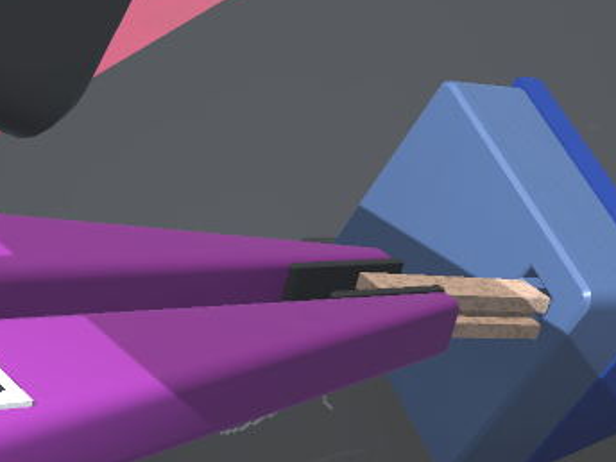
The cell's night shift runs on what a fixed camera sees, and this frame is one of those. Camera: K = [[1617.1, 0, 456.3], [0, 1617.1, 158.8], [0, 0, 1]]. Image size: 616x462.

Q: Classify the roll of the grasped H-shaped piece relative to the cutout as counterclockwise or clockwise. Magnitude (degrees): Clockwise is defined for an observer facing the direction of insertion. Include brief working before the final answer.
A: Across its tip, its midline runs from [523, 329] to [536, 289]
Matched to the cutout, that would run from [518, 323] to [541, 294]
So it's rolled about 24° counterclockwise
So: counterclockwise, 24°

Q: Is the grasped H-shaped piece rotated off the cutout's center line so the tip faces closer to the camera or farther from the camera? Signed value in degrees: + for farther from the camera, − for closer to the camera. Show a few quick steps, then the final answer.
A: Tip at [529, 309]
10 mm back along its center line: [486, 307]
If it were straight, that would be at [488, 310]
The difference has a component of 1.7 px farther from the camera
At about 4.02 px/mm, that's 1.7 / 4.02 = 0.4 mm
Its rear end leans asin(0.4 / 10) = 2° that way, so its tip points closer to the camera
So: -2

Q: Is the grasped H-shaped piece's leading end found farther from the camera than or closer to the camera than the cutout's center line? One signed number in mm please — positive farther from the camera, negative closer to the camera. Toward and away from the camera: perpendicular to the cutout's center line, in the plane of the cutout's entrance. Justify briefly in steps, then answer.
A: Tip at [529, 309], cutout at [528, 298]
Gap along the axis ≈ 0.7 mm
Pushed straight in, it lands at [532, 309]
Its miss has a component of 3.4 px closer to the camera
Scale that way ≈ 4.03 px/mm
Offset = 3.4 / 4.03 = 0.8 mm
So: -0.8

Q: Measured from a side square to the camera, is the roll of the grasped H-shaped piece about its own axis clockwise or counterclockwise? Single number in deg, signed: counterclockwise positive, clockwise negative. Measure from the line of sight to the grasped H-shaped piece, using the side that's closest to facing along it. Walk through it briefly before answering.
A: Across its tip, its midline runs from [523, 329] to [536, 289]
Square to the camera, that would run from [529, 331] to [530, 287]
So it's rolled about 24° clockwise
So: -24

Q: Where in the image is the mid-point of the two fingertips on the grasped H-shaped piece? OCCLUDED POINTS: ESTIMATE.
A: [415, 299]

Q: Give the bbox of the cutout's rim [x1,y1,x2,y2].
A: [508, 266, 549, 330]

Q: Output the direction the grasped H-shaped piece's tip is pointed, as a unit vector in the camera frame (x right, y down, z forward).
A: [0.76, 0.08, 0.64]
